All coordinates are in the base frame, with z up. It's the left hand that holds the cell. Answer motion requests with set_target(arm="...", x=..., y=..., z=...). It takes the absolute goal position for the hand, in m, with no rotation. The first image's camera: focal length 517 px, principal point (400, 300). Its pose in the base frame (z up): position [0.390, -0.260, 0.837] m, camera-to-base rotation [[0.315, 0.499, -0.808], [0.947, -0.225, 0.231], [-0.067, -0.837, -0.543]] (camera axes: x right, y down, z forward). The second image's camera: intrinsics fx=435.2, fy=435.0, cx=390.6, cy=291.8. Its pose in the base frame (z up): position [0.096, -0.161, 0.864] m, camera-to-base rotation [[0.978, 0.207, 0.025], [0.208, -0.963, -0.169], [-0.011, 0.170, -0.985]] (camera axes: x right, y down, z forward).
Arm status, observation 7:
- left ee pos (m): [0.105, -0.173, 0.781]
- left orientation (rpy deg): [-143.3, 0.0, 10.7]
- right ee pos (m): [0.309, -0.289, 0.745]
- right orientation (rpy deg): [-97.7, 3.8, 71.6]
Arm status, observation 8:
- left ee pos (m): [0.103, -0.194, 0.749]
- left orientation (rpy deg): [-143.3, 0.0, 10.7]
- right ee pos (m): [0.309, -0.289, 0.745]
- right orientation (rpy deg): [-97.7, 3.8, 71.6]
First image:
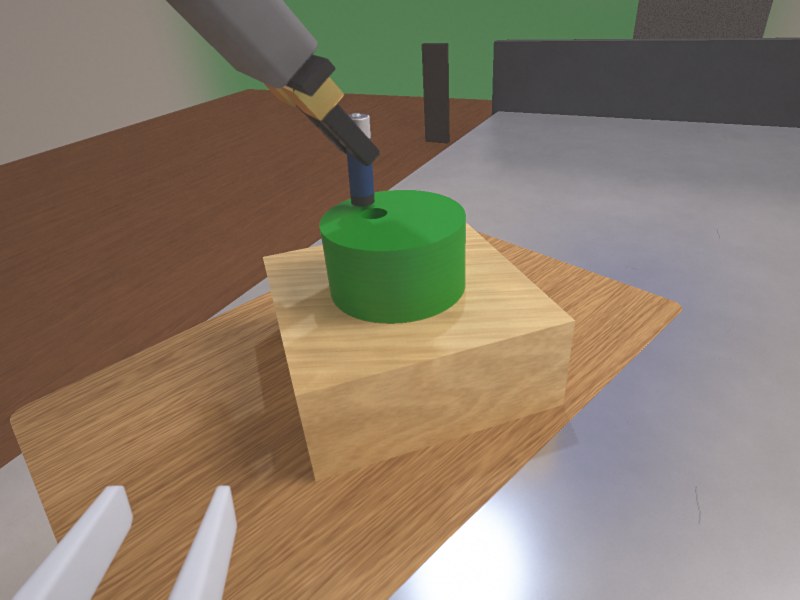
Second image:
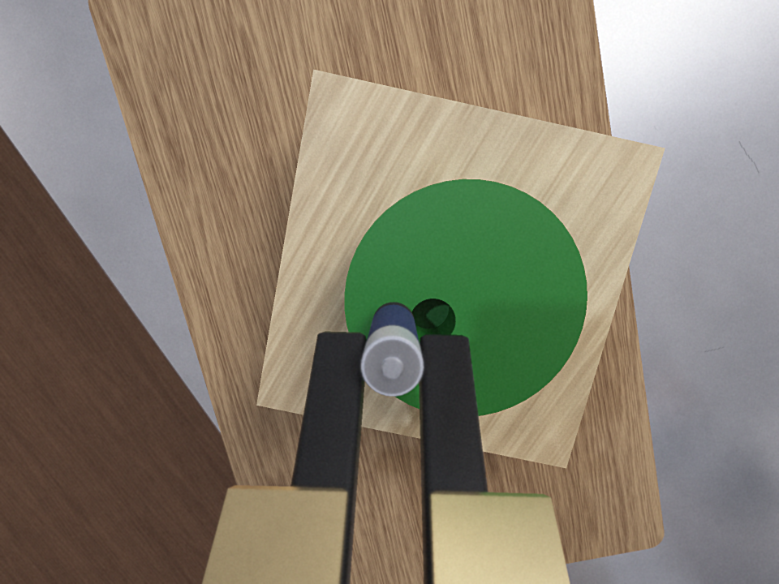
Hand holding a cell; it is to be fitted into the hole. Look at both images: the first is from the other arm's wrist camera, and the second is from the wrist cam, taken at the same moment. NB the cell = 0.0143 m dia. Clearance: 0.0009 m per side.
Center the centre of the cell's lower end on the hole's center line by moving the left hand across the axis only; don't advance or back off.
set_target(arm="left", x=0.116, y=-0.191, z=0.749)
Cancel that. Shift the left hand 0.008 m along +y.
set_target(arm="left", x=0.103, y=-0.186, z=0.749)
